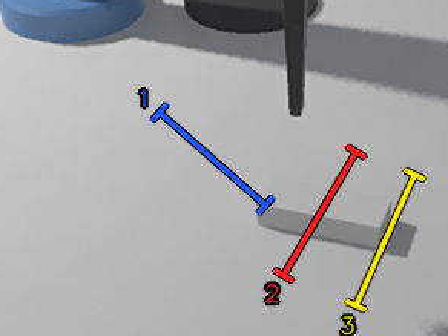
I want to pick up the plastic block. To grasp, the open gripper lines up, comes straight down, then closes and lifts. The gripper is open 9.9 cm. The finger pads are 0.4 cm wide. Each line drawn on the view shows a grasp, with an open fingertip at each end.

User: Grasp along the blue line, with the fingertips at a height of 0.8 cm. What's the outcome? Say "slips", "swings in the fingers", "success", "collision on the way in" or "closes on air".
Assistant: collision on the way in
